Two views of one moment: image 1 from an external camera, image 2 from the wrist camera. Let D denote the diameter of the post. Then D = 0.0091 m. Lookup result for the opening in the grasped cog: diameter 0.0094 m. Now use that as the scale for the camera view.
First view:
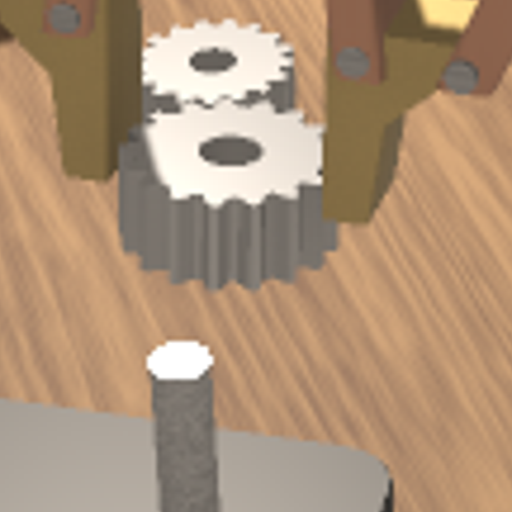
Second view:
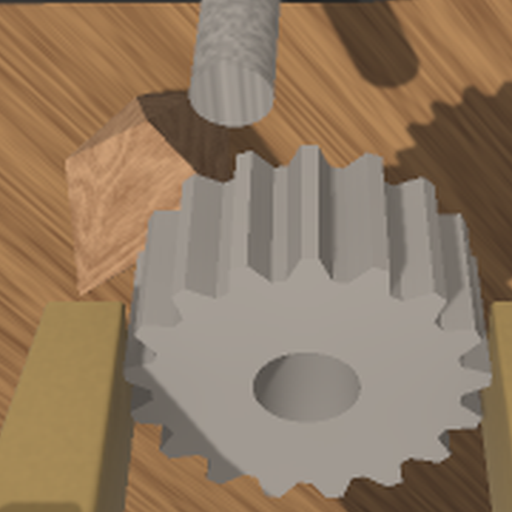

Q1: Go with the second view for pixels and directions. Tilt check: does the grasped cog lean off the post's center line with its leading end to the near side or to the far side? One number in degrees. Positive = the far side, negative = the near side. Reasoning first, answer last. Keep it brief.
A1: If it were straight, the grasped cog would be seen about 52° from end-on
It's seen about 47° from end-on
Its back end leans 52 - 47 = 5° to the near side, so its leading end points to the far side
Answer: 5

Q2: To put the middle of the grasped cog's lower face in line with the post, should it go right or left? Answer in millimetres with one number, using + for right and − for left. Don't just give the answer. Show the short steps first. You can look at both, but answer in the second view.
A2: Leading end at (306, 271), post at (231, 96)
Gap along the axis ≈ 23.4 mm
Pushed straight on, it lands at (313, 96)
Its miss has a component of 81.5 px right
Scale that way ≈ 9.33 px/mm
Offset = 81.5 / 9.33 = 8.7 mm
Answer: -8.7

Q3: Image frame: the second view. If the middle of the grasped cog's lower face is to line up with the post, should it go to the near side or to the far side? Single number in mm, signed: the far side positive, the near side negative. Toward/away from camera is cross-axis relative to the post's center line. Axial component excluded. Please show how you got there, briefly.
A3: The second view: leading end at (306, 271), post at (231, 96)
The first view: leading end at (229, 235), post at (180, 361)
Let g be the gap along the axis, d the offset away from the second view's camera, and s the offset to the right in the second view
s ≈ 8.7 mm
In the second view it looks 15.7 mm out along the axis: 0.71 g + 0.71 d - 0.03 s = 15.7
In the first view it looks 17.3 mm out along the axis: 0.81 g - 0.53 d - 0.25 s = 17.3
Solving: g = 23.4 mm, d = -0.9 mm
Answer: 0.9
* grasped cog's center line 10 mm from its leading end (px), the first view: (230, 173)
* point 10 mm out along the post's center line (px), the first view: (176, 305)
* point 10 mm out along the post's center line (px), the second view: (224, 165)
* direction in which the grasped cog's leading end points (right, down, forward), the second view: [0.01, -0.59, 0.81]
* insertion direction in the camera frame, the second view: [0.04, -0.66, 0.75]
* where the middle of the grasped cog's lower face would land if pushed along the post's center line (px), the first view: (237, 368)

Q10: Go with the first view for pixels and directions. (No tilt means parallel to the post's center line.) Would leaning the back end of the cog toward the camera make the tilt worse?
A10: No

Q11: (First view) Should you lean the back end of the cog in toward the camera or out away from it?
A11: toward
